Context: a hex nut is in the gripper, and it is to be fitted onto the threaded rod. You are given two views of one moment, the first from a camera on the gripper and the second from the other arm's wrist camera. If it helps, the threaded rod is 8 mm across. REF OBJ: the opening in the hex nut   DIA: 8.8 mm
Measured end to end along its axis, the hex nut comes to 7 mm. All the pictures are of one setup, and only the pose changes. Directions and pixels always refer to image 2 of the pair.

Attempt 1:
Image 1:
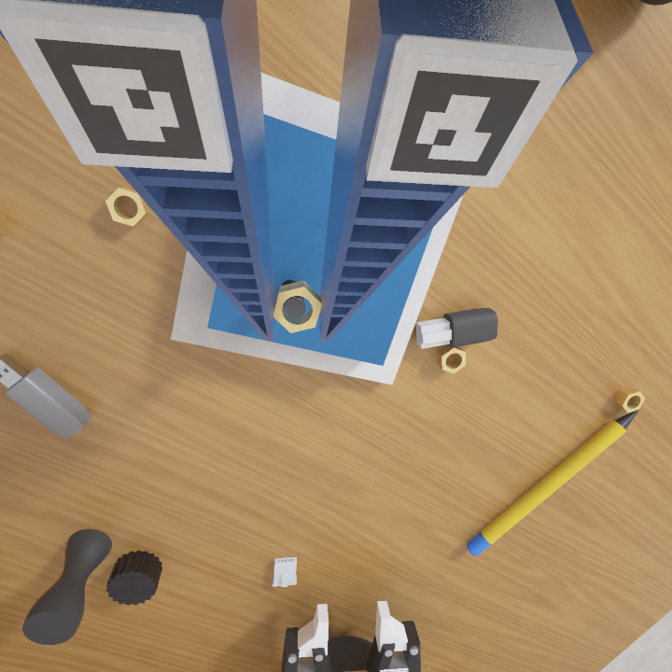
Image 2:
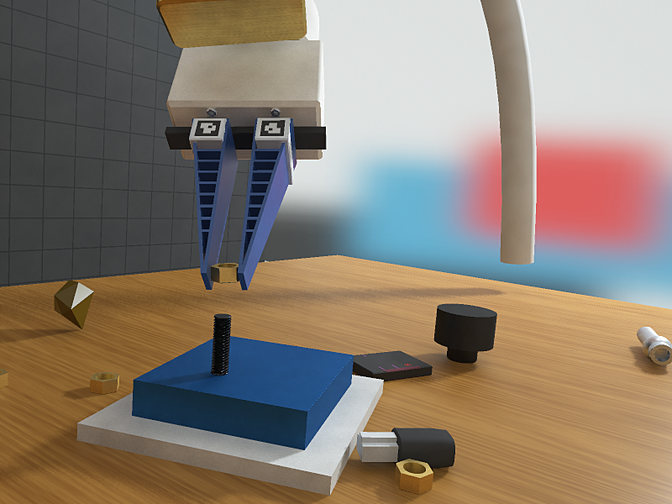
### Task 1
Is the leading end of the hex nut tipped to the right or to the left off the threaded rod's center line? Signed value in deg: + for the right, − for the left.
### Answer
5
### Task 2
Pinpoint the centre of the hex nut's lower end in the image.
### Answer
[227, 280]
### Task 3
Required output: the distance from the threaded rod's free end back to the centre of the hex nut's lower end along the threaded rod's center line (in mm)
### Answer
15.1 mm

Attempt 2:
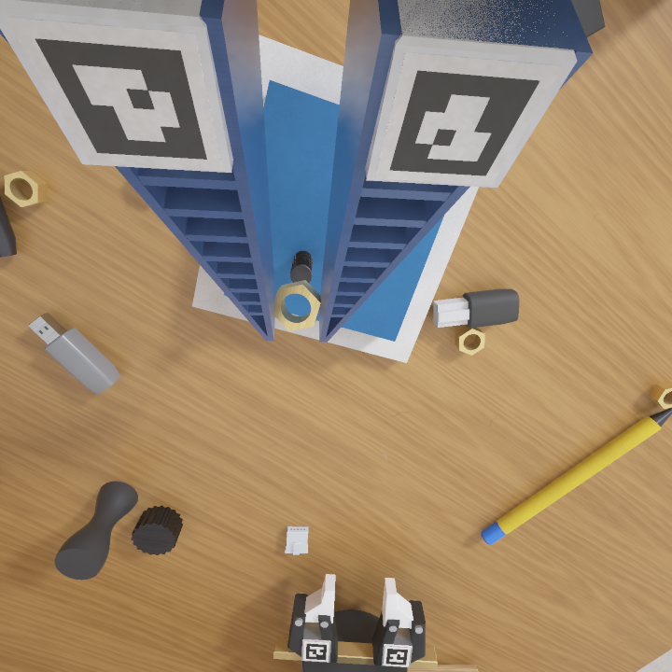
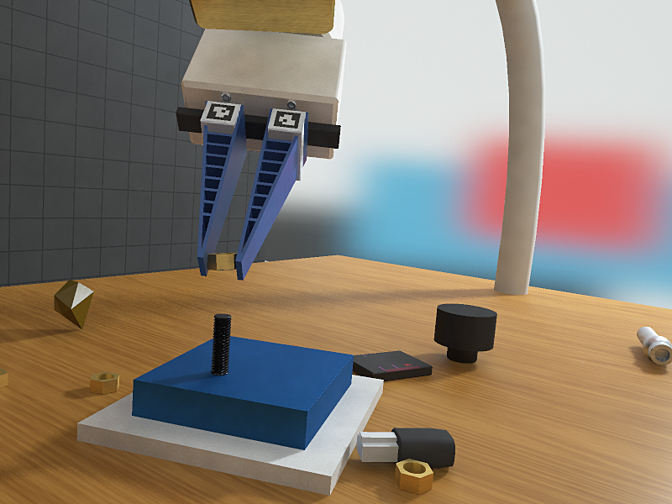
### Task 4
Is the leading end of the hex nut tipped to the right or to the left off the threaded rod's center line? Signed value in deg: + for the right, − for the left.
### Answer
5
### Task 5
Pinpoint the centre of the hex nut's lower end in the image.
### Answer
[224, 269]
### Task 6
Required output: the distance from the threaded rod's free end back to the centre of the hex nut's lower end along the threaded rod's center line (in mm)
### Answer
21.6 mm
